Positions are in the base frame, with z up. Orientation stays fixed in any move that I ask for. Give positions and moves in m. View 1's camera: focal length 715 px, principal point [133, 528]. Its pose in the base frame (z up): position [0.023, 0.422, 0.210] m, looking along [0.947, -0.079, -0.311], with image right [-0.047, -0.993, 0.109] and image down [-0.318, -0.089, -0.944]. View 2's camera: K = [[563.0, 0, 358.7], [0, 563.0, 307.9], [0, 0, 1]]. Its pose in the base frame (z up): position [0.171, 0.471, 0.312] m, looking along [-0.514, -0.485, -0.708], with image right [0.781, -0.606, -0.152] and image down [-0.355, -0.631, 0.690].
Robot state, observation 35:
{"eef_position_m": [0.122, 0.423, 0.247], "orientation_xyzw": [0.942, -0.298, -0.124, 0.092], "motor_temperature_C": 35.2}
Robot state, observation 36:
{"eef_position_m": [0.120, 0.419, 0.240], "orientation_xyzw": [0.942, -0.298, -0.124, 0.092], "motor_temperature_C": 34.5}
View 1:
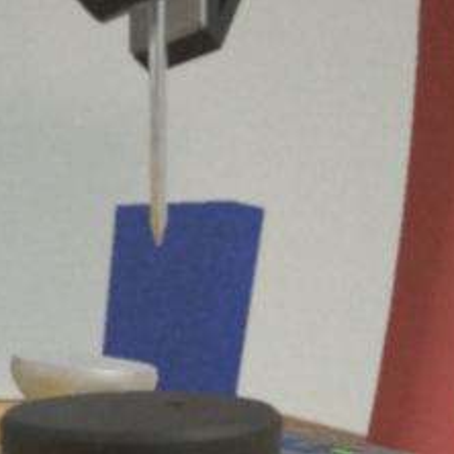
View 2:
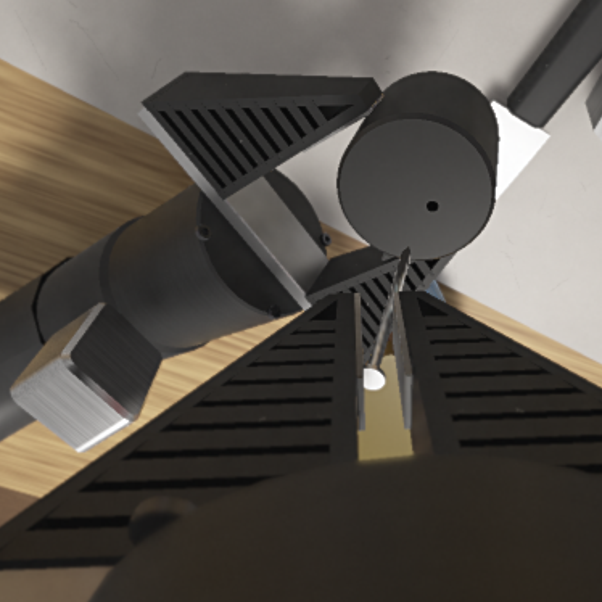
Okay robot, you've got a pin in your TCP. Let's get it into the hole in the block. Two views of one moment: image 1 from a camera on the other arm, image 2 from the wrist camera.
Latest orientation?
[0.942, -0.298, -0.124, 0.092]

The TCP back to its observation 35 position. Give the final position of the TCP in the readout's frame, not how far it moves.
[0.122, 0.423, 0.247]
